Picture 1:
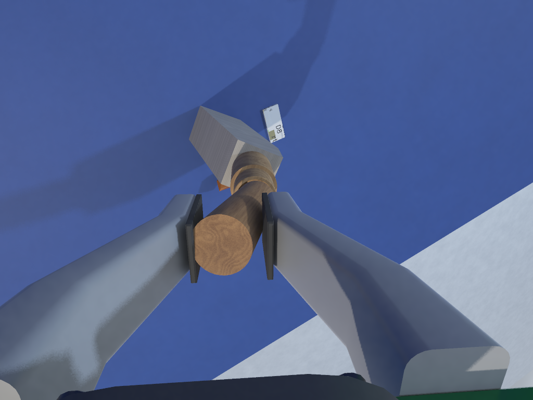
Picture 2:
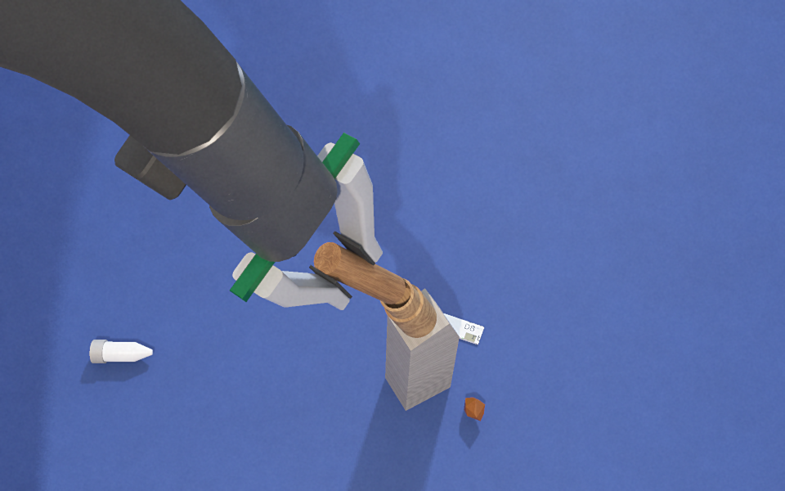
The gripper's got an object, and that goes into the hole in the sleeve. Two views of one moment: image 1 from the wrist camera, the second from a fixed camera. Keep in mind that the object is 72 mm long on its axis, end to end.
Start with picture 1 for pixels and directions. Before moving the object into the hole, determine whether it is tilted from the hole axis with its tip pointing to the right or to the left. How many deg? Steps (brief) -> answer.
Tip at x=256, y=199
50 mm back along its center line: x=236, y=225
If it were straight, that would be at x=262, y=246
The difference has a component of 23.3 px to the left
At about 2.72 px/mm, that's 23.3 / 2.72 = 8.6 mm
Its tail end leans asin(8.6 / 50) = 10° that way, so its tip points to the right
=> right, 10°
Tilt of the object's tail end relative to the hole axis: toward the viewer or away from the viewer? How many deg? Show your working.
Tip at x=256, y=199
50 mm back along its center line: x=236, y=225
If it were straight, that would be at x=262, y=246
The difference has a component of 22.1 px toward the viewer
At about 2.44 px/mm, that's 22.1 / 2.44 = 9.1 mm
Its tail end leans asin(9.1 / 50) = 10° that way, so its tip points away from the viewer
=> toward, 10°
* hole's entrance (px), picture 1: x=254, y=197
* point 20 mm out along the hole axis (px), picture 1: x=256, y=211
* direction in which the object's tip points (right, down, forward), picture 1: [0.12, -0.19, 0.97]
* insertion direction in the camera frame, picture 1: [-0.08, -0.35, 0.93]
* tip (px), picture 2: x=392, y=289
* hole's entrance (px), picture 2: x=396, y=294
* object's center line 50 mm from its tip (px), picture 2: x=348, y=268
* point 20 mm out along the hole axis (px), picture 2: x=387, y=283
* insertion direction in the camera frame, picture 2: [0.29, 0.39, 0.87]
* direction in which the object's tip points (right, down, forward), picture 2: [0.52, 0.29, 0.80]
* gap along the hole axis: 6.2 mm
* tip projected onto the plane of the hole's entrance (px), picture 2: x=395, y=292
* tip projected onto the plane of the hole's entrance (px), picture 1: x=255, y=195
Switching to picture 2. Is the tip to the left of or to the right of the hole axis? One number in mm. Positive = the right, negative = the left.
-0.7
